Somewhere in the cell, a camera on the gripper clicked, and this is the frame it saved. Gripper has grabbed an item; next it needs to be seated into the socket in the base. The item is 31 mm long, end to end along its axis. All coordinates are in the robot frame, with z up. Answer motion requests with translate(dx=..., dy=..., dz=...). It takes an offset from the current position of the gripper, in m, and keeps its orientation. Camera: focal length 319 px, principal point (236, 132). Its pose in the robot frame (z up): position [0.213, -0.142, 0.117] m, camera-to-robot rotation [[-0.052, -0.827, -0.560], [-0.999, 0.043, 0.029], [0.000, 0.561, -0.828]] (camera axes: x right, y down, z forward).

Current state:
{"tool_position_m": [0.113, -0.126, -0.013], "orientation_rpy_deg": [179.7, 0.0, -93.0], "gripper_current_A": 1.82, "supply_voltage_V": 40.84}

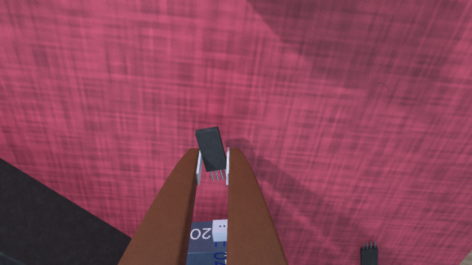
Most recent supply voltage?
40.84 V
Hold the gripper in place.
translate(dx=0.000, dy=0.000, dz=0.000)
